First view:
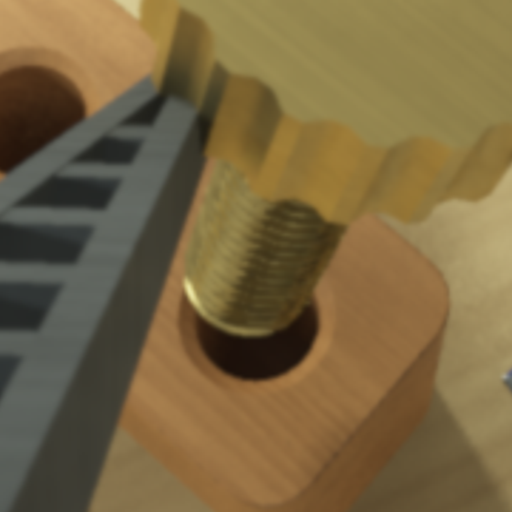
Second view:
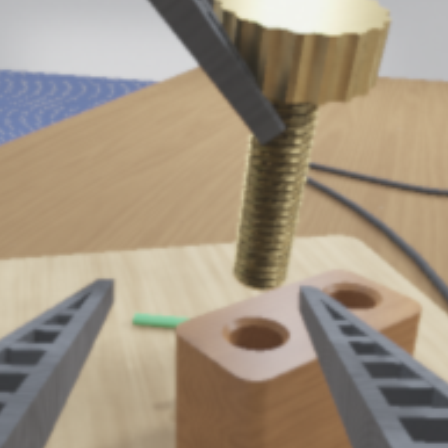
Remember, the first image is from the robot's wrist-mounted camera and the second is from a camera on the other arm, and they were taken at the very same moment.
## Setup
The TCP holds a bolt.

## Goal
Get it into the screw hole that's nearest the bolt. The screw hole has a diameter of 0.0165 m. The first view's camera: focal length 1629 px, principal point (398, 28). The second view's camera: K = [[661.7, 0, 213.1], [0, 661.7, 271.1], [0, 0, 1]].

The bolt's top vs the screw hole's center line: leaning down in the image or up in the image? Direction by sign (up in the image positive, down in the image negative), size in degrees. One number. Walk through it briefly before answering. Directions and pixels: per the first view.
Leading end at (247, 275)
50 mm back along its center line: (332, 80)
If it were straight, that would be at (214, 127)
The difference has a component of 53.2 px up in the image
At about 10.05 px/mm, that's 53.2 / 10.05 = 5.3 mm
Its top leans asin(5.3 / 50) = 6° that way, so its leading end points down in the image
Final answer: 6
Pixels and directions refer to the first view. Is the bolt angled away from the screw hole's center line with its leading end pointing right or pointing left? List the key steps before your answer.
Leading end at (247, 275)
50 mm back along its center line: (332, 80)
If it were straight, that would be at (214, 127)
The difference has a component of 115.7 px right
At about 10.8 px/mm, that's 115.7 / 10.8 = 10.7 mm
Its top leans asin(10.7 / 50) = 12° that way, so its leading end points left
Final answer: left
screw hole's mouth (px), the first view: (256, 315)
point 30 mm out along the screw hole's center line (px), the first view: (242, 249)
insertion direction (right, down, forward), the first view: [-0.02, 0.41, 0.91]
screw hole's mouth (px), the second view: (255, 333)
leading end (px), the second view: (259, 274)
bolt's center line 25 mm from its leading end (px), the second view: (271, 200)
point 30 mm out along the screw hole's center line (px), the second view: (261, 239)
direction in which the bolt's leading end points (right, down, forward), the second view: [-0.08, 0.78, 0.62]
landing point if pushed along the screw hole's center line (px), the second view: (255, 333)
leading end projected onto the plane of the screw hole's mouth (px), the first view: (256, 315)
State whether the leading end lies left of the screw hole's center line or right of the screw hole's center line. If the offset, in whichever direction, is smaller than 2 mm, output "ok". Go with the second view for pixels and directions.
ok
